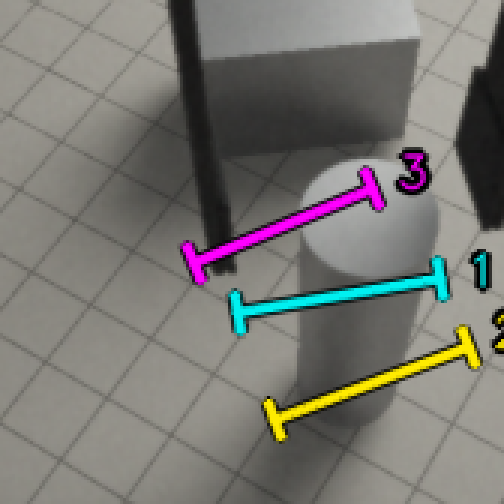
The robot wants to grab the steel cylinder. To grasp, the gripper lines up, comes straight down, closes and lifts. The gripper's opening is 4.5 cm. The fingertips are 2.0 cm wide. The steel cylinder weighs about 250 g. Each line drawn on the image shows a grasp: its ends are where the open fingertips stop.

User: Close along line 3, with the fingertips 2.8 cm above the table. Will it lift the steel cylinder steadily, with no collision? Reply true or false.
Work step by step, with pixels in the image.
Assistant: Open fingertips: [193, 263] and [372, 188]
Way in: clear.
Between the pads: nothing. They close 0.8 cm to the side of it.
Answer: false
